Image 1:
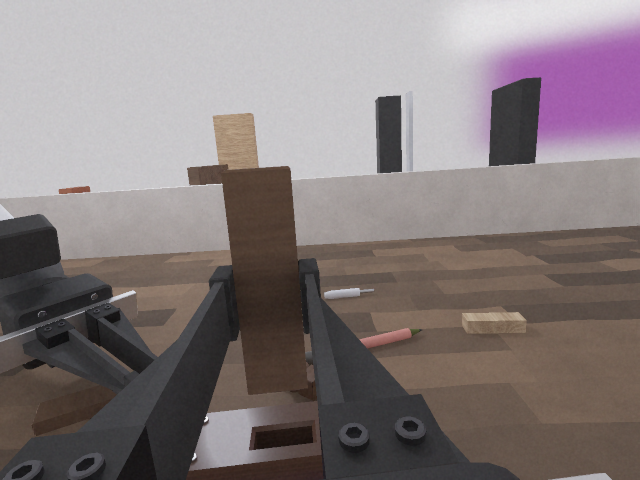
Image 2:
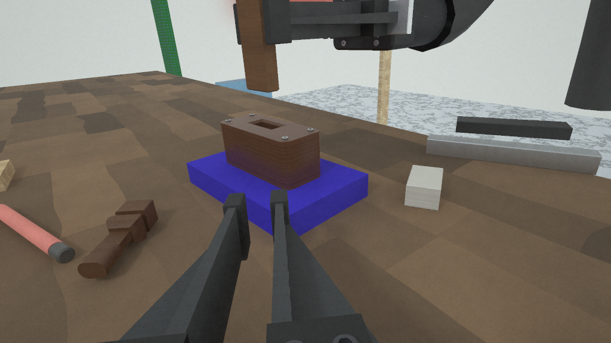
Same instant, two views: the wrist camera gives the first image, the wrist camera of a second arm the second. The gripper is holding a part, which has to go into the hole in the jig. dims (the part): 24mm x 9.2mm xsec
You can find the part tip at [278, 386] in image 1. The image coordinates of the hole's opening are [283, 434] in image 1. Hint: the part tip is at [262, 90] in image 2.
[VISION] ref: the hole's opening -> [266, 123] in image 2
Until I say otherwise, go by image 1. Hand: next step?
It's lined up and straight, so push it straight in.

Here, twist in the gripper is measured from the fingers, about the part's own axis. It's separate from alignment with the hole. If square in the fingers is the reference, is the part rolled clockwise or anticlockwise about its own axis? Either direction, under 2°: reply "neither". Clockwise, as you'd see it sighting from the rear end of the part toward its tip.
neither
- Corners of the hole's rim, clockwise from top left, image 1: [255, 429], [311, 422], [313, 440], [252, 447]
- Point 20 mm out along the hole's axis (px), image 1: [279, 393]
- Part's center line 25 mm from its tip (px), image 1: [273, 331]
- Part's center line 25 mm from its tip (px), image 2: [258, 50]
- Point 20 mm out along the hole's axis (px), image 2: [263, 95]
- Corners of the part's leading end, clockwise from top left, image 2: [248, 89], [257, 87], [277, 90], [268, 92]
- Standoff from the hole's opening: 23.3 mm
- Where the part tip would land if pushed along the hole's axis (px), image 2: [266, 123]
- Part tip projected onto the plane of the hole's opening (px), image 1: [283, 434]
